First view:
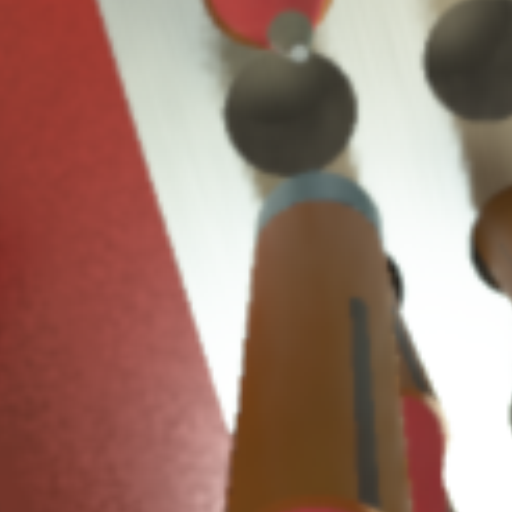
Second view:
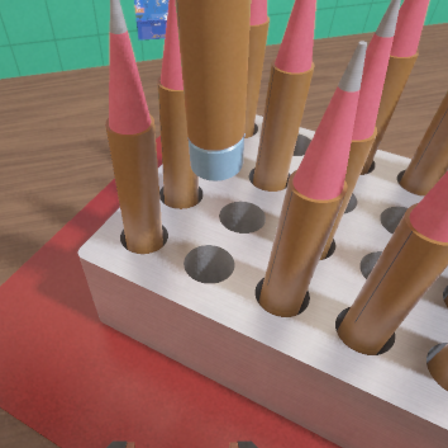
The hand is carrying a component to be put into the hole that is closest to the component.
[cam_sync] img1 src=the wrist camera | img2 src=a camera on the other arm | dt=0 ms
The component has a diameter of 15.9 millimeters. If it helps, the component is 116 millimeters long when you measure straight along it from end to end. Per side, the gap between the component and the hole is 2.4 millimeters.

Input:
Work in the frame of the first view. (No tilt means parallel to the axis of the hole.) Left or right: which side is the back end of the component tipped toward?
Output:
Left

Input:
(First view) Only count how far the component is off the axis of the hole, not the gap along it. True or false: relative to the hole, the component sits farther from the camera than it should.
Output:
True

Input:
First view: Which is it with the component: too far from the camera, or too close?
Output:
Too far from the camera, 1.1 mm.

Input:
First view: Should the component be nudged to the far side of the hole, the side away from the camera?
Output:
No

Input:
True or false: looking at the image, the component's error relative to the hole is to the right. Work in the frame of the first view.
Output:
False
